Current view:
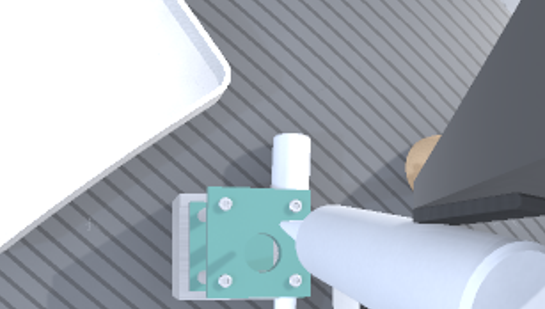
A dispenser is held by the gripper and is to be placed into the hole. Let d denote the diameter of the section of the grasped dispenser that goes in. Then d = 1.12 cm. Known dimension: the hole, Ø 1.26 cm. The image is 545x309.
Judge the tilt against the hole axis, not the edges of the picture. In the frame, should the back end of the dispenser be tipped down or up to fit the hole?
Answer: up
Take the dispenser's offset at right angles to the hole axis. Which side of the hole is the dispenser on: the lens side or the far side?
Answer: the far side
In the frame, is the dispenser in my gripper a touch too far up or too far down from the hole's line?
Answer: up
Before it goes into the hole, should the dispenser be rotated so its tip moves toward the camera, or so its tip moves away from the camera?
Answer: It should be rotated so its tip moves toward the camera.
